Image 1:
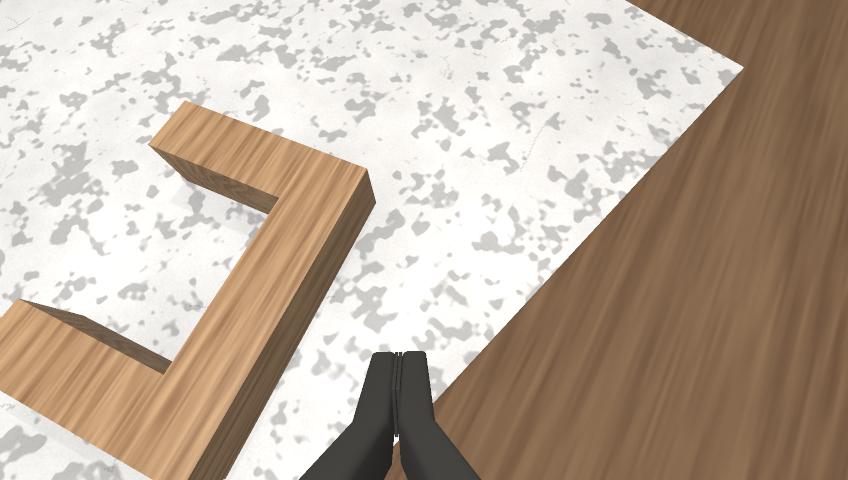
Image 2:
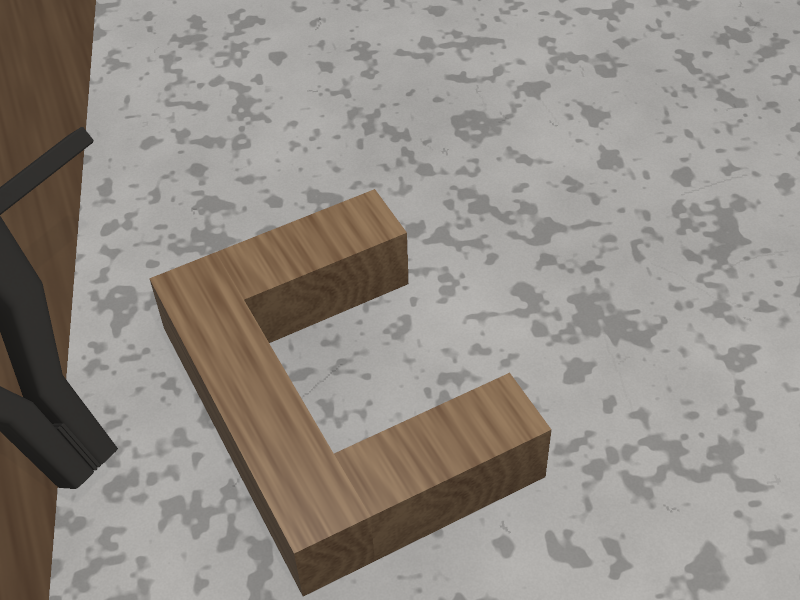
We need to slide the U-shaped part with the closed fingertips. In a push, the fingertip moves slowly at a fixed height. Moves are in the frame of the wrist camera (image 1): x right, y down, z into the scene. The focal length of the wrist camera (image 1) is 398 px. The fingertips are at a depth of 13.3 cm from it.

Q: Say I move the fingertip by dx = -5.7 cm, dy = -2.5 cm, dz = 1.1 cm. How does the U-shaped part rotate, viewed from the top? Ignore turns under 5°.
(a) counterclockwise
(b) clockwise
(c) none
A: c

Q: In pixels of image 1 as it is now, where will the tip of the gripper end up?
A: (244, 295)

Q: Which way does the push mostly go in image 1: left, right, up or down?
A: left

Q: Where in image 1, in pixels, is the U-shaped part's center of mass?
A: (222, 279)

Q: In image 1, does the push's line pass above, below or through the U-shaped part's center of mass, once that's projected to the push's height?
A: Through it
